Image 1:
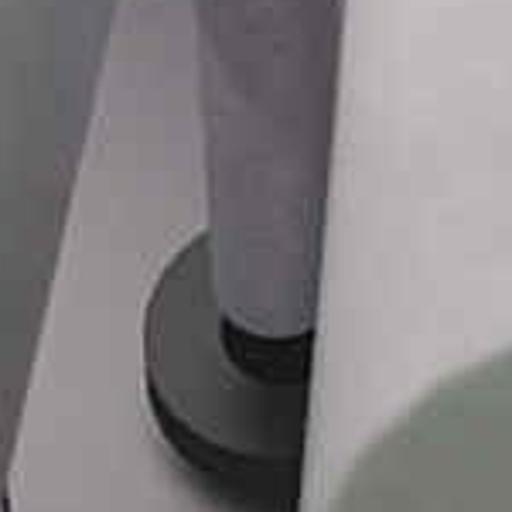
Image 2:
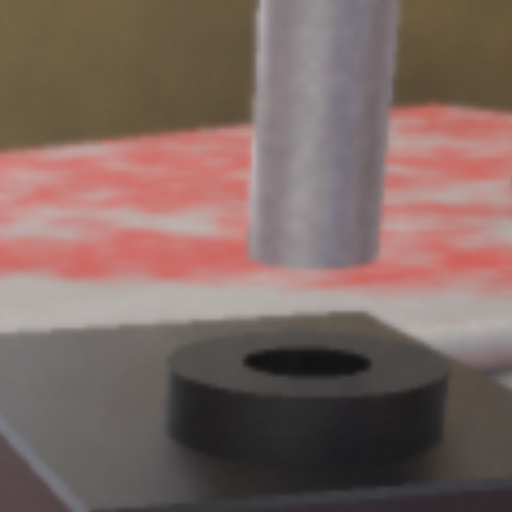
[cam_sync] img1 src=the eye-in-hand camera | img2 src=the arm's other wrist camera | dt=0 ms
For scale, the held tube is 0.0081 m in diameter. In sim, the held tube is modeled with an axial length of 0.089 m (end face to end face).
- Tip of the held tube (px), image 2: x=312, y=256
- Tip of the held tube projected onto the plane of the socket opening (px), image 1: x=281, y=340

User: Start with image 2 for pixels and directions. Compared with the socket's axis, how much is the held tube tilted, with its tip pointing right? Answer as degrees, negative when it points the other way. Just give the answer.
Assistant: 0.0

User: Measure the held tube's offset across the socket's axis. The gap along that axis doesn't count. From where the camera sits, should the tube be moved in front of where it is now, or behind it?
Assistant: behind

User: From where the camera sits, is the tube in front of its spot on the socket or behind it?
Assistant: in front
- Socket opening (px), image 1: x=286, y=327
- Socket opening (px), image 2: x=307, y=362
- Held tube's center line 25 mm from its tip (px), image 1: x=266, y=14
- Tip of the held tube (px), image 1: x=278, y=279
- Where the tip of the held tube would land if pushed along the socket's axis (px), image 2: x=305, y=365
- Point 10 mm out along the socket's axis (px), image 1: x=282, y=232
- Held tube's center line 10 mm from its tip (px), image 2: x=324, y=77
